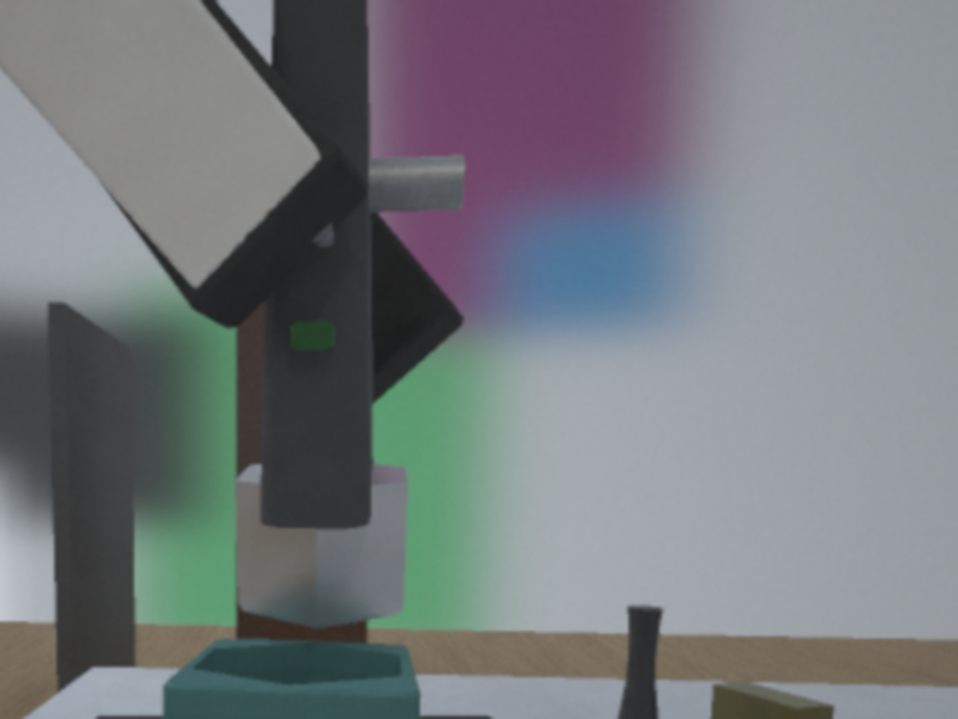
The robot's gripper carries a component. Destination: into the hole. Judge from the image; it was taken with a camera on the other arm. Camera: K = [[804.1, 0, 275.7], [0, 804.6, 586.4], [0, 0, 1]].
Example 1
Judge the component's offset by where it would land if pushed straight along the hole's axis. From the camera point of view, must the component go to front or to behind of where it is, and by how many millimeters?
To front, 19.1 mm

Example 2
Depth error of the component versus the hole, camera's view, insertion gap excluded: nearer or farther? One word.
farther

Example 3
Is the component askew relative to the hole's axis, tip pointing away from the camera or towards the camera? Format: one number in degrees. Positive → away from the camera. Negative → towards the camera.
12

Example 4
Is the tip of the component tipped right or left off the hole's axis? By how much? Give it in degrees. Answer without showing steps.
right, 1°

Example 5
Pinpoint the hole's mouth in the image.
(300, 661)

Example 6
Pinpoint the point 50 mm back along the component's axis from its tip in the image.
(325, 175)

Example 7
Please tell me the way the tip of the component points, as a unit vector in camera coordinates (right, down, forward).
[0.01, 0.96, 0.29]

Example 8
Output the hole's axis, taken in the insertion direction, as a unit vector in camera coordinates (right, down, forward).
[-0.01, 1.00, 0.09]

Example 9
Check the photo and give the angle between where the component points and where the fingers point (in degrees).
45°

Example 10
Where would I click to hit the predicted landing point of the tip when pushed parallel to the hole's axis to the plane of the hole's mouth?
(322, 634)

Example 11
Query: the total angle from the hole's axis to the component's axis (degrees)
12°
